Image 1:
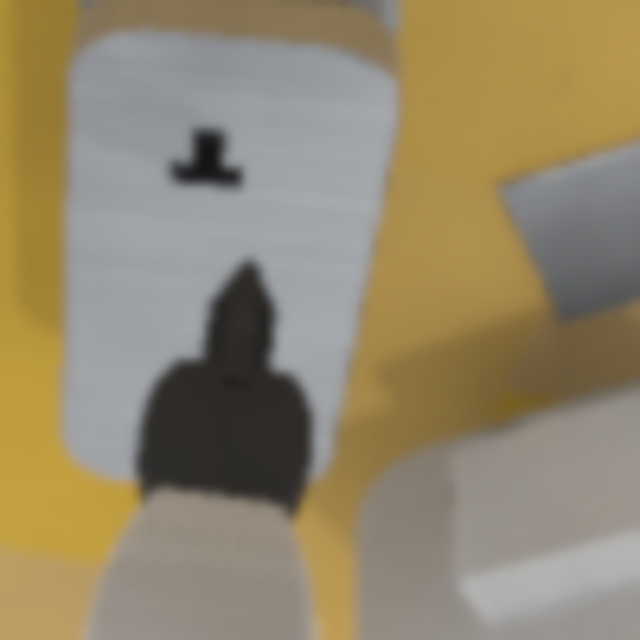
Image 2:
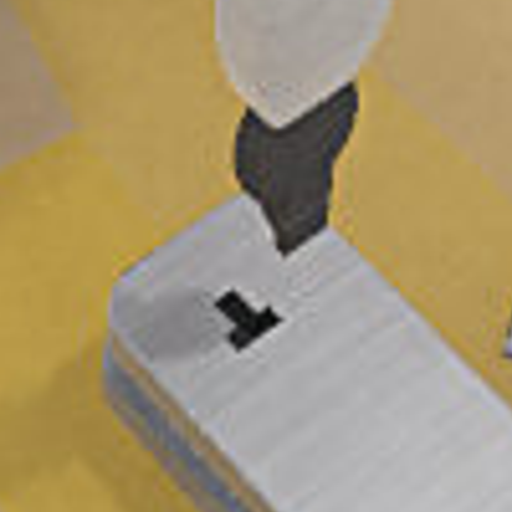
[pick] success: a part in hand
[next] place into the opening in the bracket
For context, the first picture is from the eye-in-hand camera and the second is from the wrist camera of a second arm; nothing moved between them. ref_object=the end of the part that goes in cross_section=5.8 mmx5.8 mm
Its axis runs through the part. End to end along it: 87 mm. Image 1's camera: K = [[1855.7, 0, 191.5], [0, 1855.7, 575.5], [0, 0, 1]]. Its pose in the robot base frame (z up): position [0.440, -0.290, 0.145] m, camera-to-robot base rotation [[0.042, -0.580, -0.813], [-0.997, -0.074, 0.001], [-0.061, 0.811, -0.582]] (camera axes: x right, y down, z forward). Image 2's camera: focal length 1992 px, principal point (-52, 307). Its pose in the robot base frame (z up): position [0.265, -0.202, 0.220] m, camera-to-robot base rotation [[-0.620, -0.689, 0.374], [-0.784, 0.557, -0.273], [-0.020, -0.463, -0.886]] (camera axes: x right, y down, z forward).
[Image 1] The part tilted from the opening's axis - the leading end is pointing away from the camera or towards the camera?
Away
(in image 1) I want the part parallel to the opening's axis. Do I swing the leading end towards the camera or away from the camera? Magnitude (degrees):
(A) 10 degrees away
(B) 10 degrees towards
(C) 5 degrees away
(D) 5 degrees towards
D
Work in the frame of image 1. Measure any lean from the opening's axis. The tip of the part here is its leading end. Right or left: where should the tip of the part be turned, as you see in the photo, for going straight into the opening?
left
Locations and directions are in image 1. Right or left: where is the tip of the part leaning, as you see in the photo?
right
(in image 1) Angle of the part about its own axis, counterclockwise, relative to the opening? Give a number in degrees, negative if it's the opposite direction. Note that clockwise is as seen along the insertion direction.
-1
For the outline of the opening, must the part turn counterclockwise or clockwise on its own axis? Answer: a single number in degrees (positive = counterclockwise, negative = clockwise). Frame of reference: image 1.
+1
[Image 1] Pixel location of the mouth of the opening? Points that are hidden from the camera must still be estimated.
(207, 158)
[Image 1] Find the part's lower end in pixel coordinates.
(248, 272)
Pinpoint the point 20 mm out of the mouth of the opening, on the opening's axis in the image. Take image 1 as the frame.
(194, 324)
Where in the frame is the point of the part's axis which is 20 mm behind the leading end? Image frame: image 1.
(226, 441)
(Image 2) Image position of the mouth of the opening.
(242, 315)
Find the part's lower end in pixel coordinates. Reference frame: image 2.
(286, 239)
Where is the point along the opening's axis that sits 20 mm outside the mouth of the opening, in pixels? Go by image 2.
(263, 227)
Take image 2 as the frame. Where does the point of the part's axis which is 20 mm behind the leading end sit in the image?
(294, 135)
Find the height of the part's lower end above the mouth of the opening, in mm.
13.3
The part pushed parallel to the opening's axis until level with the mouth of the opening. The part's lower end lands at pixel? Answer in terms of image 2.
(271, 297)
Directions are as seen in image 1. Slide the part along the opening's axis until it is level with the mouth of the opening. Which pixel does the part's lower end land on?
(254, 164)
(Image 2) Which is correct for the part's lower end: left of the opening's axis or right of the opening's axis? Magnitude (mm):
2.7 mm right
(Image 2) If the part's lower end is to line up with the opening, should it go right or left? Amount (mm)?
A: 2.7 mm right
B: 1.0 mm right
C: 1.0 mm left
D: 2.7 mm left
D
